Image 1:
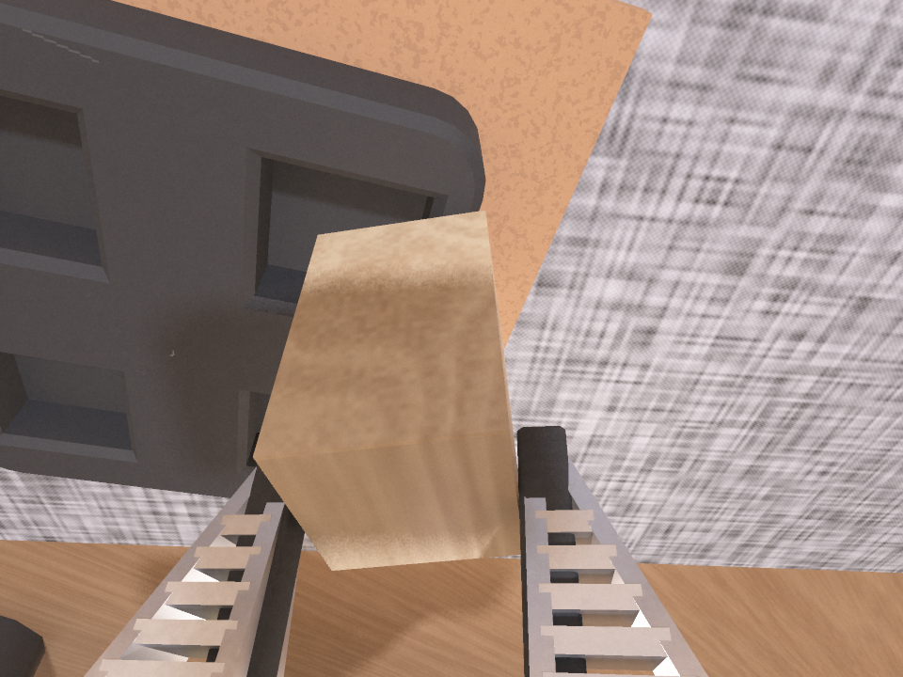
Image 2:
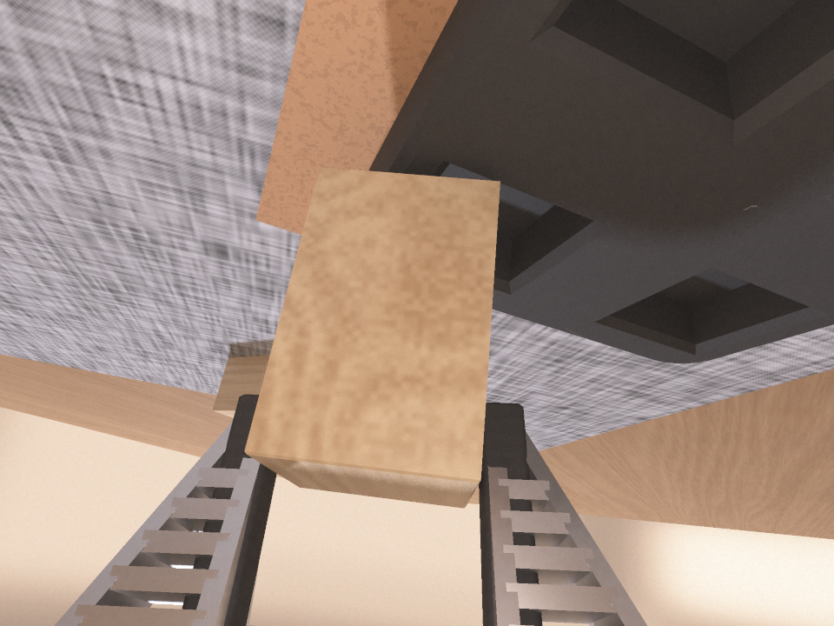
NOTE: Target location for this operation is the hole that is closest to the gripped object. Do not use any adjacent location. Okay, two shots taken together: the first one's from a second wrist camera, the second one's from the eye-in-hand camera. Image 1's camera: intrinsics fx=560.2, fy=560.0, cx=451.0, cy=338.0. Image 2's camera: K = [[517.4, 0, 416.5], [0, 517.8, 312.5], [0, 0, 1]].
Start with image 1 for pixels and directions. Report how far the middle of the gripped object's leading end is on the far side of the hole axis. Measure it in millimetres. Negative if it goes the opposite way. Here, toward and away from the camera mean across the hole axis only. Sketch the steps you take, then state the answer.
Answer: Image 1: tip at [417, 288], hole at [337, 255]
Image 2: tip at [412, 226], hole at [483, 240]
Let g be the gap along the axis, d the offset away from image 1's camera, and s the offset to the right in image 1
s ≈ 15.4 mm
In image 1 it looks 2.1 mm out along the axis: 0.56 g + 0.82 d - 0.11 s = 2.1
In image 2 it looks -1.5 mm out along the axis: 0.84 g - 0.5 d - 0.21 s = -1.5
Solving: g = 3.4 mm, d = 2.3 mm
Answer: 2.3
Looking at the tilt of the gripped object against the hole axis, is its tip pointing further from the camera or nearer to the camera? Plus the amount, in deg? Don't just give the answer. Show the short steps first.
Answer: If it were straight, the gripped object would be seen about 36° from end-on
It's seen about 38° from end-on
Its back end leans 38 - 36 = 2° further from the camera, so its tip points nearer to the camera
Answer: 2° nearer
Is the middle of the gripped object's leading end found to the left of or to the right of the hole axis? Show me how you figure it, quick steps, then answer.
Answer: Tip at [417, 288], hole at [337, 255]
Gap along the axis ≈ 3.3 mm
Pushed straight in, it lands at [417, 277]
Its miss has a component of 82.7 px to the right
Scale that way ≈ 5.38 px/mm
Offset = 82.7 / 5.38 = 15.4 mm
Answer: Right
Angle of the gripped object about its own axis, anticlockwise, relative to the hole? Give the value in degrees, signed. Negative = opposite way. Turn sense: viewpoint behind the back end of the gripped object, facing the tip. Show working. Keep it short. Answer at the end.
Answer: Across its tip, its midline runs from [342, 298] to [494, 277]
Matched to the hole, that would run from [339, 272] to [491, 303]
So it's rolled about 24° anticlockwise
Answer: 24
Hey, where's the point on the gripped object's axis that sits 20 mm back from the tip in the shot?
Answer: [413, 365]
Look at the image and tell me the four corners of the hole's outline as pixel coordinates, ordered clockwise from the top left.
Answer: [258, 162], [434, 203], [399, 329], [252, 301]
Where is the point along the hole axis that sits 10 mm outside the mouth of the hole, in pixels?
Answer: [329, 287]
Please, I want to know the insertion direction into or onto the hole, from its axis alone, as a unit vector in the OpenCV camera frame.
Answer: [-0.02, -0.66, 0.75]
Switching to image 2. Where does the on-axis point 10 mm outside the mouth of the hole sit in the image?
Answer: [479, 285]
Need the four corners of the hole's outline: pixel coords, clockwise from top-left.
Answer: [449, 172], [595, 229], [508, 289], [389, 250]
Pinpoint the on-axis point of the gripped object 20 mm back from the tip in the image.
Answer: [396, 324]
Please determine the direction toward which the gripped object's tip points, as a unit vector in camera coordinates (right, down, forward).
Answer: [0.12, -0.89, 0.44]
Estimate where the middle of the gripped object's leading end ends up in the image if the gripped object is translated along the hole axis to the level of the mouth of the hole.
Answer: [414, 211]
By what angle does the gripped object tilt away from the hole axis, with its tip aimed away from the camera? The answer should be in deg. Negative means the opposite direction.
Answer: 2
